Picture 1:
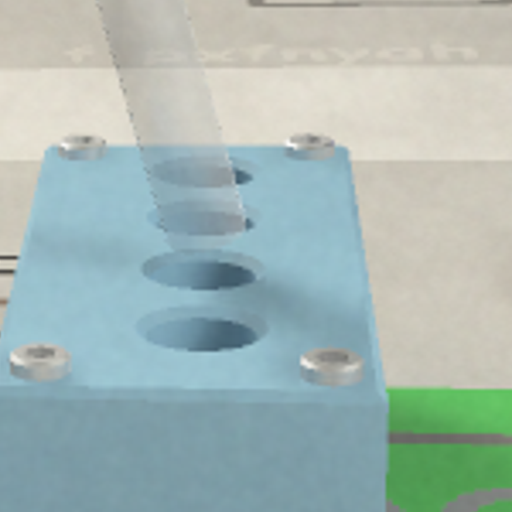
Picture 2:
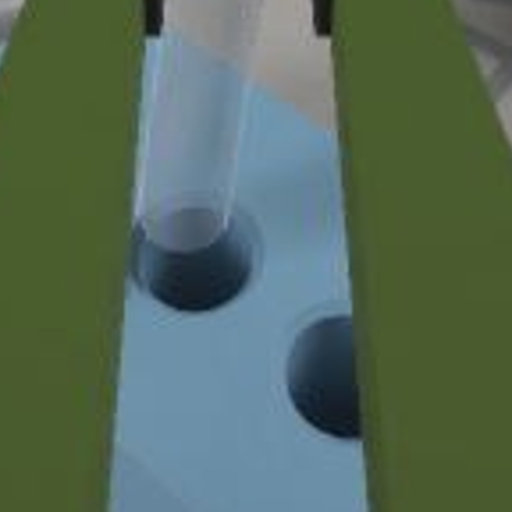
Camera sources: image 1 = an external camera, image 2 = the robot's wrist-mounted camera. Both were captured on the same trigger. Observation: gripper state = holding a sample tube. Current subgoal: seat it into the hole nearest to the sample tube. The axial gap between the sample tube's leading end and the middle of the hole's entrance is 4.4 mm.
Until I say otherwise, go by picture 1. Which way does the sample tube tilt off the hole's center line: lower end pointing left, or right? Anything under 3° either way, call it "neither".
Right
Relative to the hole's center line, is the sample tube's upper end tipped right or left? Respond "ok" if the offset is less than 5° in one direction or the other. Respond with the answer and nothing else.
Left
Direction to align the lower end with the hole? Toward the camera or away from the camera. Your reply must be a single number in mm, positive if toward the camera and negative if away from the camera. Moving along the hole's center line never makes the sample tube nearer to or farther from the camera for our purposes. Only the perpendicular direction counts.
-1.5
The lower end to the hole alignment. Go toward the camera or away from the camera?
Away
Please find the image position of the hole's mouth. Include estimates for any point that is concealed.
(203,268)
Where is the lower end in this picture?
(208,237)
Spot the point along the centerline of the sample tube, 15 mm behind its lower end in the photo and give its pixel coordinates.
(174,120)
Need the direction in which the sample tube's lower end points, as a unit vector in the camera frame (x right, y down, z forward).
[0.31, 0.90, 0.29]
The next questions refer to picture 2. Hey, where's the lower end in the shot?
(181,221)
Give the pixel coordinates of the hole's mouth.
(196,250)
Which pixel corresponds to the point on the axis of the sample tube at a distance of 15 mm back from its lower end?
(198,103)
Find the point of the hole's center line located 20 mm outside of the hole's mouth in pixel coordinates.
(192,128)
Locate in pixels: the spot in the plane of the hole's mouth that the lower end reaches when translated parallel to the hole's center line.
(182,246)
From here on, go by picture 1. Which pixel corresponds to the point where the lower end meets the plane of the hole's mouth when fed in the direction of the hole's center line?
(208,273)
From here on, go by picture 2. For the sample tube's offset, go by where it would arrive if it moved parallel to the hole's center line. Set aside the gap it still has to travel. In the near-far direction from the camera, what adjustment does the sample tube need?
Move it nearer the camera.
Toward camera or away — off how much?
0.6 mm away from the camera.
